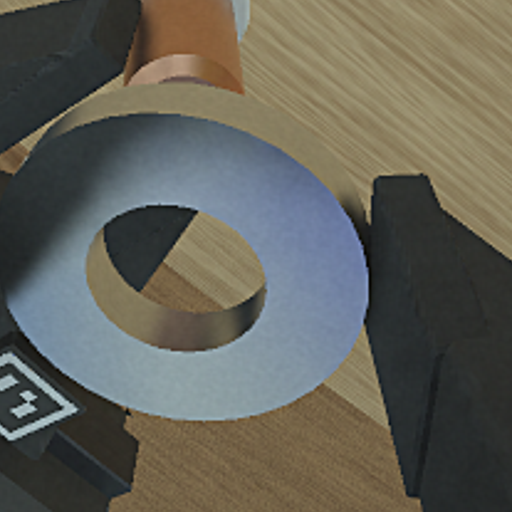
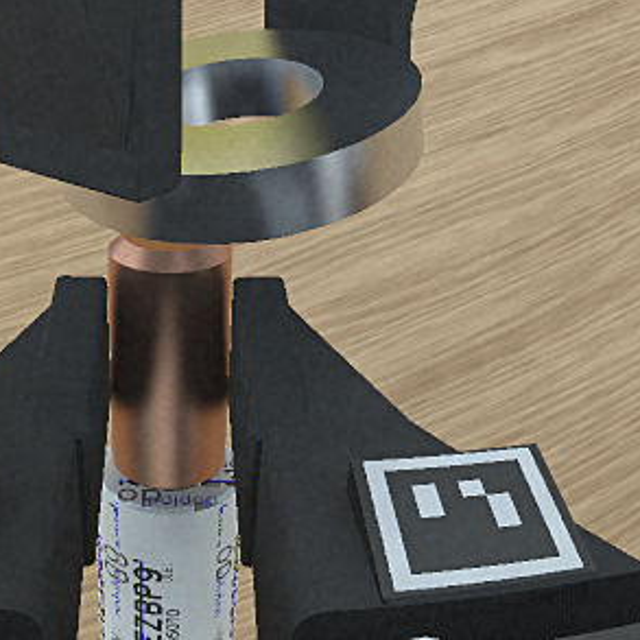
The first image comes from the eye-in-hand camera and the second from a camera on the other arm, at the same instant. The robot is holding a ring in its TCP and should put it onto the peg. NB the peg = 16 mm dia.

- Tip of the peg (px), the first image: [183, 118]
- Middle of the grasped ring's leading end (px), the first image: [188, 244]
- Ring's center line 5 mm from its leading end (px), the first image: [179, 267]
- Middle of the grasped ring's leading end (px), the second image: [240, 151]
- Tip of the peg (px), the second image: [170, 234]
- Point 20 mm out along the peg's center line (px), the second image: [170, 81]
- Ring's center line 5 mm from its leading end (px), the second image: [236, 112]
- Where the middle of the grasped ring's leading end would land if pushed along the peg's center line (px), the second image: [238, 252]
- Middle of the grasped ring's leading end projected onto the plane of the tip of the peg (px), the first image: [187, 188]
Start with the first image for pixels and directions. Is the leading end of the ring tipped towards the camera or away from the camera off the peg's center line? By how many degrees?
0 deg
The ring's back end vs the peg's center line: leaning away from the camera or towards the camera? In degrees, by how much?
0 deg
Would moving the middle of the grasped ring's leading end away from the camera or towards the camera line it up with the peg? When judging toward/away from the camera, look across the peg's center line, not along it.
Towards
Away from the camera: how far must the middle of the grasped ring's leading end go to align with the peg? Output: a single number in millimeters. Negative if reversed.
-10.4
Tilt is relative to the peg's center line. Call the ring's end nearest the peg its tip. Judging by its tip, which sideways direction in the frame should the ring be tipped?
Left
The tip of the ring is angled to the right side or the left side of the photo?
It is angled to the right side.
